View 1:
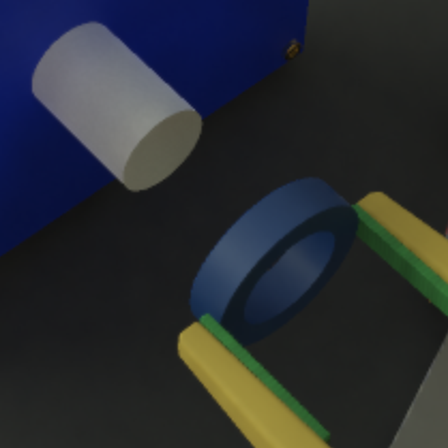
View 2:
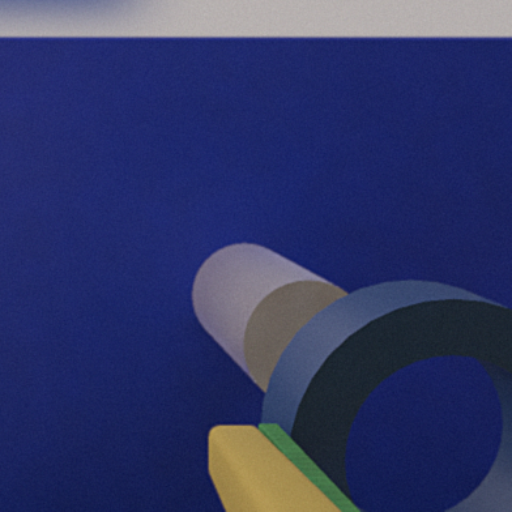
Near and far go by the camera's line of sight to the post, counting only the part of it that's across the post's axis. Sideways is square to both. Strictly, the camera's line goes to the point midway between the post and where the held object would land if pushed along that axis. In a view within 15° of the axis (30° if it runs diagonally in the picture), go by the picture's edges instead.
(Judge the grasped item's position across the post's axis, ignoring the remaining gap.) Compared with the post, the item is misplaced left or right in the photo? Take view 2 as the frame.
Left
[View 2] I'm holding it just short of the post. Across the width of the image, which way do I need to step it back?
To the right.
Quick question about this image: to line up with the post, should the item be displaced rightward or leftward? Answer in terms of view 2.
It should be displaced rightward.
